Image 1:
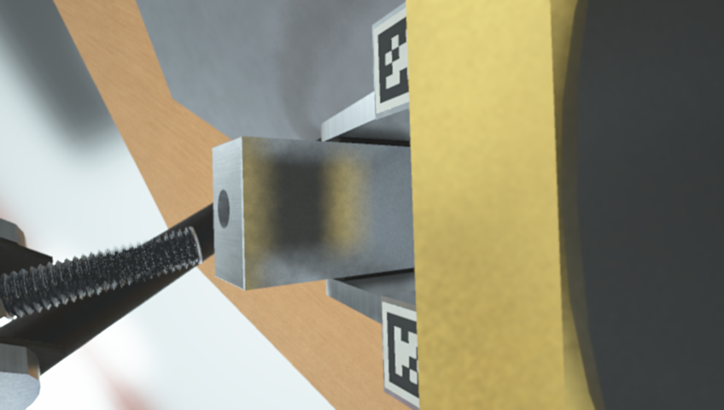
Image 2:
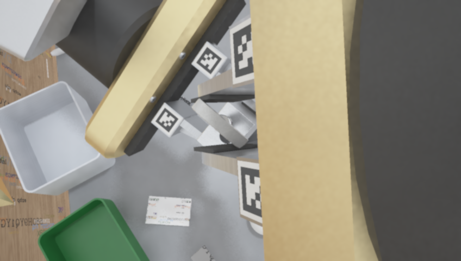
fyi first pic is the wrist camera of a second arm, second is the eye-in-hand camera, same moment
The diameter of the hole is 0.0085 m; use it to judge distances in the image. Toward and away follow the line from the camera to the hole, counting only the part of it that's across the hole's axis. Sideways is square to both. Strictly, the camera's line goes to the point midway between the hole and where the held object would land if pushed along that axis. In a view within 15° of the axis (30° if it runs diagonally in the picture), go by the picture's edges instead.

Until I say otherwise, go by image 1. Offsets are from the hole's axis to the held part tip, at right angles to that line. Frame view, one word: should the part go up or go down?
up
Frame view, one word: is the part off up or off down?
down
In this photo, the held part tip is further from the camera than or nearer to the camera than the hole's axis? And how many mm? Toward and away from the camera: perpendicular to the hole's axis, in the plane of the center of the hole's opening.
nearer, 4.0 mm
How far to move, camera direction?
4.0 mm away from the camera.
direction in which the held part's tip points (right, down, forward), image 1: [0.86, -0.24, 0.46]
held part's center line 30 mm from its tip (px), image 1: (13, 295)
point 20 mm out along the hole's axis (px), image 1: (117, 211)
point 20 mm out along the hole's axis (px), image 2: (216, 142)
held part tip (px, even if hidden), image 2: (225, 123)
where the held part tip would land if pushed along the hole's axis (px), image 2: (228, 122)
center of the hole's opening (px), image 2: (226, 136)
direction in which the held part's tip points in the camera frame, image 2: [0.03, -0.02, 1.00]
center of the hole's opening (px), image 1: (223, 208)
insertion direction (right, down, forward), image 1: [0.83, -0.02, 0.56]
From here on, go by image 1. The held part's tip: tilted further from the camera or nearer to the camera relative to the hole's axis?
nearer
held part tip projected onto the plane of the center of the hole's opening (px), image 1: (230, 242)
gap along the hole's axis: 6.7 mm
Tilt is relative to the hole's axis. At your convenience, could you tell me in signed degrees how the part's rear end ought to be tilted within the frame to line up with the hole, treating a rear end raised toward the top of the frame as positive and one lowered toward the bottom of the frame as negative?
+12°
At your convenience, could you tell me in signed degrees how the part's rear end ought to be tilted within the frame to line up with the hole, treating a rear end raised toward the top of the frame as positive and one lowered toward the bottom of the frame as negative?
+12°
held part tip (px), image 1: (196, 244)
